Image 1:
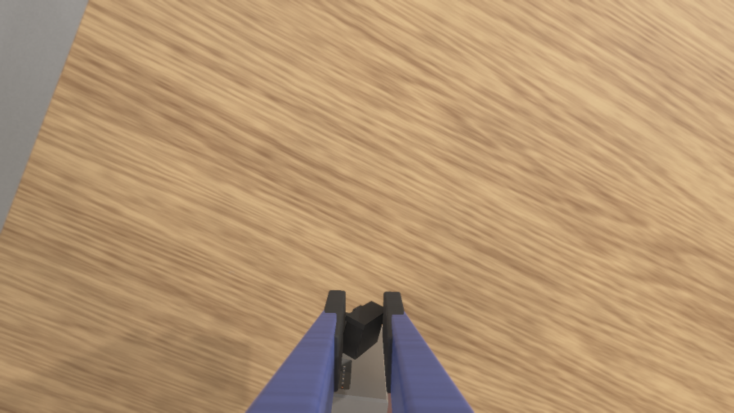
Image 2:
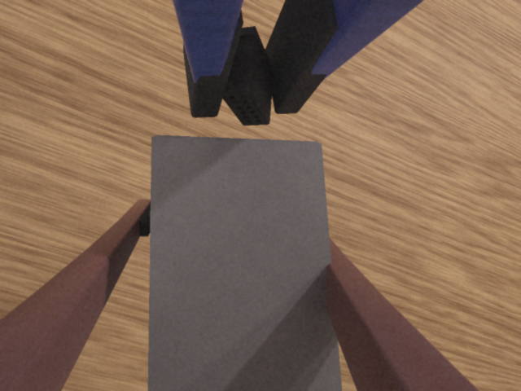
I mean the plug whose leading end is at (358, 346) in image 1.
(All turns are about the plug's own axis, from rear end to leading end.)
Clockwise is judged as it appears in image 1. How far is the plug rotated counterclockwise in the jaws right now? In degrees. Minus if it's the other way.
-29

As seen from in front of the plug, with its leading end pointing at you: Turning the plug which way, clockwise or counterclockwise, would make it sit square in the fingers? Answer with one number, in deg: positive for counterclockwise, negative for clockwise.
-29

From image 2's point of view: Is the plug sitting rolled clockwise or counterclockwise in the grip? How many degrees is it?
29 deg counterclockwise

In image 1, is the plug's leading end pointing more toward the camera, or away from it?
away
